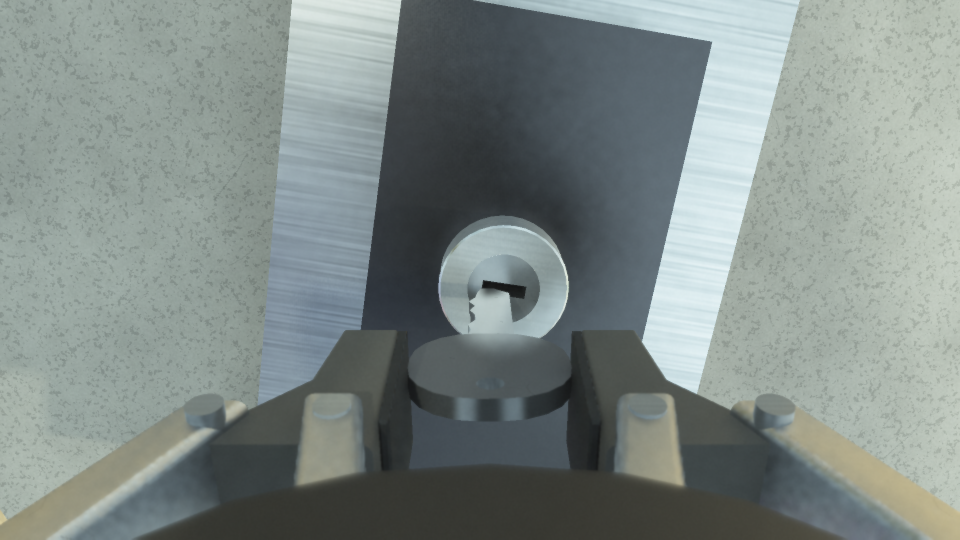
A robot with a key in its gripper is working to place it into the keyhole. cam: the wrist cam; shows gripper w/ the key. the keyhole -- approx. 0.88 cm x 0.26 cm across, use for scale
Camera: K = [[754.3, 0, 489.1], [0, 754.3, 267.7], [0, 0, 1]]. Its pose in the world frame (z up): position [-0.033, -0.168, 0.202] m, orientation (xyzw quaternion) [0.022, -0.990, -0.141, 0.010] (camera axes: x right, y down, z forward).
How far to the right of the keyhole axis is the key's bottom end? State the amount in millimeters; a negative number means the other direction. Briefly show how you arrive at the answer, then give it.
Tip at (487, 294), keyhole at (503, 289)
Gap along the axis ≈ 0.1 mm
Pushed straight in, it lands at (487, 293)
Its miss has a component of 16.9 px to the left
Scale that way ≈ 5.0 px/mm
Offset = 16.9 / 5.0 = 3.4 mm
=> -3.4
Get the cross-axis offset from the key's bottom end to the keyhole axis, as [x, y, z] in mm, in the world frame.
[-3.3, -1.1, 0.0]
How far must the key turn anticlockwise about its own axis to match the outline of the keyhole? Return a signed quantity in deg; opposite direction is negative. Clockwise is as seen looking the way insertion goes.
-9
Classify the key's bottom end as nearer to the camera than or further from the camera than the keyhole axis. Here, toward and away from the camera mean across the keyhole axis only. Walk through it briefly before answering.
Tip at (487, 294), keyhole at (503, 289)
Gap along the axis ≈ 0.1 mm
Pushed straight in, it lands at (487, 293)
Its miss has a component of 3.3 px further from the camera
Scale that way ≈ 4.76 px/mm
Offset = 3.3 / 4.76 = 0.7 mm
=> further
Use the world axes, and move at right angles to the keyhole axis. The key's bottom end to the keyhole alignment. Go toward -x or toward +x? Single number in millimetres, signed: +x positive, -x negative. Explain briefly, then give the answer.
Move to the right ≈ 3.4 mm, along [-0.99, -0.11, 0.00]
Move further from the camera ≈ -0.7 mm, along [-0.11, 0.99, 0.00]
x: 3.4 × -0.99 + -0.7 × -0.11 = -3.3 mm
=> -3.3
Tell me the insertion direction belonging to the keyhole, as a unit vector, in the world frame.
[0.00, 0.00, -1.00]
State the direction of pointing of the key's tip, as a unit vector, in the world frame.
[0.00, 0.00, -1.00]
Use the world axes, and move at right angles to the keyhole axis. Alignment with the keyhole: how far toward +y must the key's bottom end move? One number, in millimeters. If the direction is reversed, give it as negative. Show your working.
Move to the right ≈ 3.4 mm, along [-0.99, -0.11, 0.00]
Move further from the camera ≈ -0.7 mm, along [-0.11, 0.99, 0.00]
y: 3.4 × -0.11 + -0.7 × 0.99 = -1.1 mm
=> -1.1
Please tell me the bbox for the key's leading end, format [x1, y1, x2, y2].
[480, 288, 493, 299]
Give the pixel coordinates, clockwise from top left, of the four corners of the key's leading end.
(480, 288), (493, 288), (493, 299), (480, 299)
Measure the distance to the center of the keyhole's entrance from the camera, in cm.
15.1 cm
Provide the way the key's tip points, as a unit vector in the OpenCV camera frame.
[-0.01, -0.28, 0.96]
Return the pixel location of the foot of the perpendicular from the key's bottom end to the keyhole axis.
(503, 289)
